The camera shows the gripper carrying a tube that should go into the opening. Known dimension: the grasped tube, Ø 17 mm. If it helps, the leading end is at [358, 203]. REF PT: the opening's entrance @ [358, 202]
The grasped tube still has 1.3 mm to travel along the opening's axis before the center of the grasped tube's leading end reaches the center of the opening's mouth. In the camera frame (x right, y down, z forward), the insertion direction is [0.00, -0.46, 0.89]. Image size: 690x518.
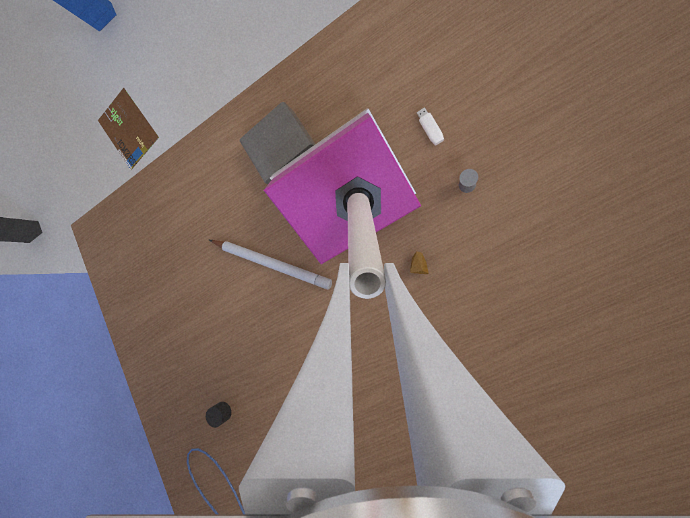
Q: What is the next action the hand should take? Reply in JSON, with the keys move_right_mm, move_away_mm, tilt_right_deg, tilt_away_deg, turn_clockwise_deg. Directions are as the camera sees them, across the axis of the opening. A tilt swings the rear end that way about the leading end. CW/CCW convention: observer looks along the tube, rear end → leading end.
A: {"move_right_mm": 0.1, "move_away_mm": -0.4, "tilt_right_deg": 0, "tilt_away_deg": 0, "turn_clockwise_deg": 0}
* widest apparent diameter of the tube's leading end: 22 px
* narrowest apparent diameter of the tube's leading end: 21 px
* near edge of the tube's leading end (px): [357, 192]
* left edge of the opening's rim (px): [345, 204]
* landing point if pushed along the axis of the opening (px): [358, 203]
